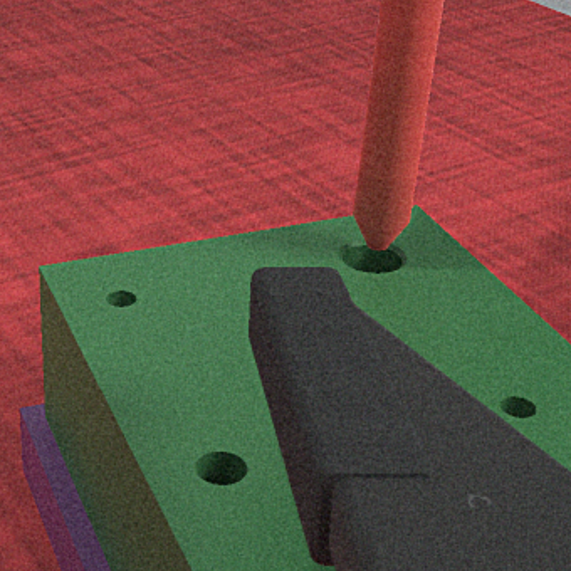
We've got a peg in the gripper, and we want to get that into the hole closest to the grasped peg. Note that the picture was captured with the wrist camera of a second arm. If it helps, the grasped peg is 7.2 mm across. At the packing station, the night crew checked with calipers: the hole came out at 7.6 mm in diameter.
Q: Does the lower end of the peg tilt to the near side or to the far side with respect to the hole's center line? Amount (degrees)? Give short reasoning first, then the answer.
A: If it were straight, the peg would be seen about 61° from end-on
It's seen about 62° from end-on
Its upper end leans 62 - 61 = 1° to the far side, so its lower end points to the near side
Answer: 1° to the near side
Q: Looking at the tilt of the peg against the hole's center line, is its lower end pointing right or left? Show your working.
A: Lower end at x=377, y=245
30 mm back along its center line: x=408, y=26
If it were straight, that would be at x=396, y=26
The difference has a component of 11.6 px right
At about 8.61 px/mm, that's 11.6 / 8.61 = 1.3 mm
Its upper end leans asin(1.3 / 30) = 2° that way, so its lower end points left
Answer: Left
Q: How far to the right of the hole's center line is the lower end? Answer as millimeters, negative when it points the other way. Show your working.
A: Lower end at x=377, y=245, hole at x=372, y=256
Gap along the axis ≈ 1.2 mm
Pushed straight in, it lands at x=376, y=253
Its miss has a component of 3.8 px right
Scale that way ≈ 7.9 px/mm
Offset = 3.8 / 7.9 = 0.5 mm
Answer: +0.5
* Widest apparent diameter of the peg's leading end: 20 px
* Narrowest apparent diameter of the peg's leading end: 9 px
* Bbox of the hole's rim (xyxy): [342, 241, 402, 271]
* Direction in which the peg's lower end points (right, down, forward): [-0.02, 0.89, 0.45]
